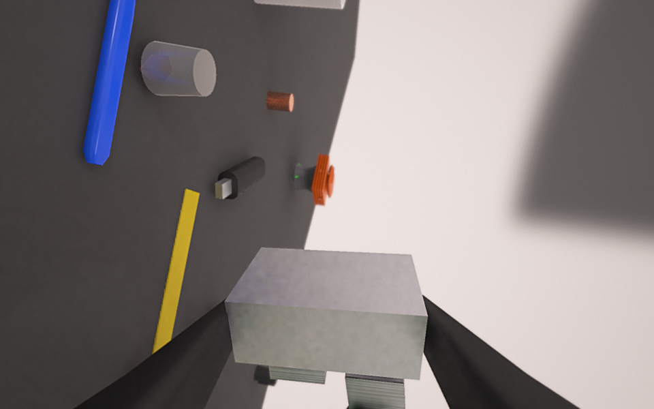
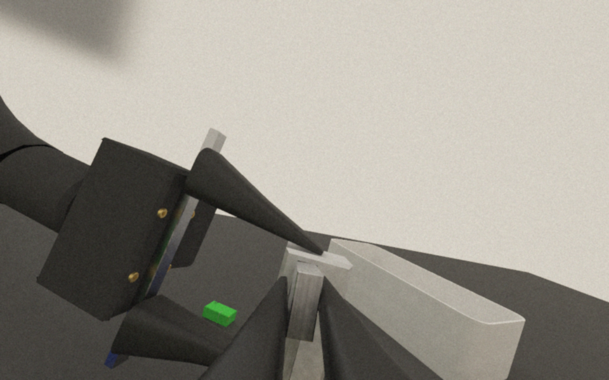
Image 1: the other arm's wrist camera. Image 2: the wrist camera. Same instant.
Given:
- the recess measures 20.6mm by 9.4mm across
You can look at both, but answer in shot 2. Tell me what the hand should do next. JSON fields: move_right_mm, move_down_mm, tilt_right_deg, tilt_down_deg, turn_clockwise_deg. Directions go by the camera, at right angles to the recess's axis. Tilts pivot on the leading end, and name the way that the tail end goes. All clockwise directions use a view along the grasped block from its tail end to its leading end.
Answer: {"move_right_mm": 0.1, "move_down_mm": 1.7, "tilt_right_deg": -1, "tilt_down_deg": 6, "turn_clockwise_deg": 5}
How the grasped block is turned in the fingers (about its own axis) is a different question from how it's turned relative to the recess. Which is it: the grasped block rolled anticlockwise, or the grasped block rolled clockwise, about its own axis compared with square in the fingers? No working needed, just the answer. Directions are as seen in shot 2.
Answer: Clockwise
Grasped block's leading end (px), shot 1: (374, 369)
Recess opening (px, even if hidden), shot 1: (370, 349)
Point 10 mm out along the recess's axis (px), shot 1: (369, 371)
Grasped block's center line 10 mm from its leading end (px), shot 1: (376, 390)
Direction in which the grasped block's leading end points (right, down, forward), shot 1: [-0.12, -0.93, -0.34]
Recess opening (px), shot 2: (301, 285)
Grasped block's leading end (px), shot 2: (301, 286)
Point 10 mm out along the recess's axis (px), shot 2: (301, 292)
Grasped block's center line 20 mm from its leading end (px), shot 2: (303, 296)
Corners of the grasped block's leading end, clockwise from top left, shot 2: (296, 261), (315, 264), (307, 312), (287, 308)
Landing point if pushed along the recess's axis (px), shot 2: (301, 281)
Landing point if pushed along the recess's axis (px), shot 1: (375, 351)
